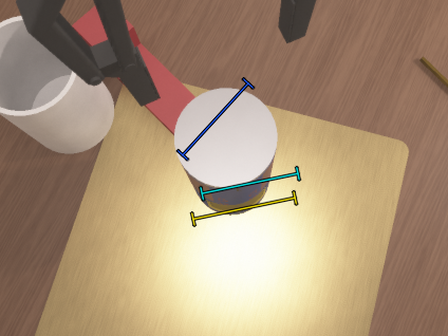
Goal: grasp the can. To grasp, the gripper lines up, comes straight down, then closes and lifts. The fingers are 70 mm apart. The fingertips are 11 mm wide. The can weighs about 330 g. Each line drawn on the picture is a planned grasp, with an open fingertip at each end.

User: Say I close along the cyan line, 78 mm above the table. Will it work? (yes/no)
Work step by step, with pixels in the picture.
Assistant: Open fingertips: (202, 193) and (297, 173)
Way in: a finger hits the can at (193, 173).
Answer: no
